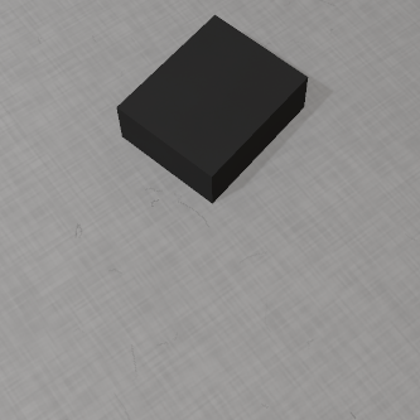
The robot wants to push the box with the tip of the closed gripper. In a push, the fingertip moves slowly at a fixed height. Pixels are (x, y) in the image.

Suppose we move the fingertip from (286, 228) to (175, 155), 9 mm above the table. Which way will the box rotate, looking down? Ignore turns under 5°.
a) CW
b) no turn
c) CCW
a

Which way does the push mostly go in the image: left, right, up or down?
left
